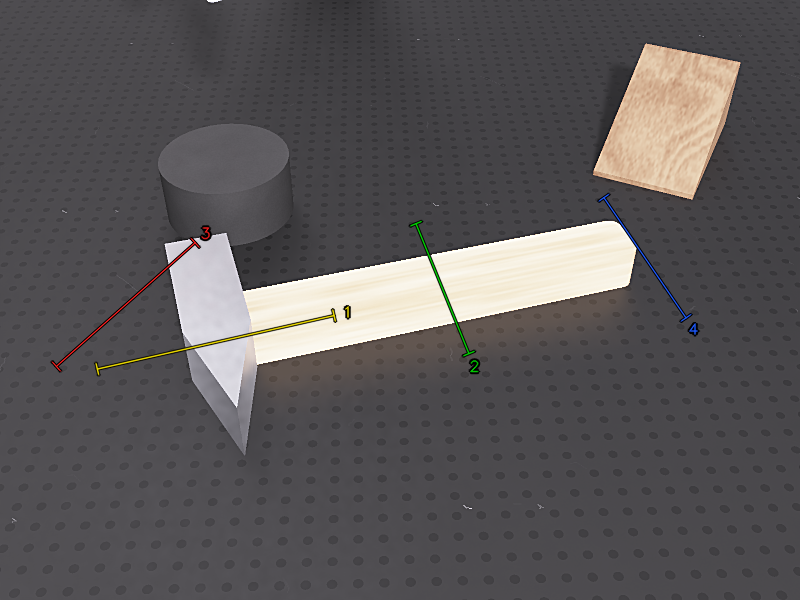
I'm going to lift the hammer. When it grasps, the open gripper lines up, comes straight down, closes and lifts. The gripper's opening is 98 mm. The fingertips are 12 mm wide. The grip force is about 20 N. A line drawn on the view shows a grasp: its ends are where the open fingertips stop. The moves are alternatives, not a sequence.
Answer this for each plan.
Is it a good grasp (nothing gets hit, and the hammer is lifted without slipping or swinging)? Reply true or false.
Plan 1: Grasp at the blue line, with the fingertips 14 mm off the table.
false
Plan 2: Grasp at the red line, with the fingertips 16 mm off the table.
false
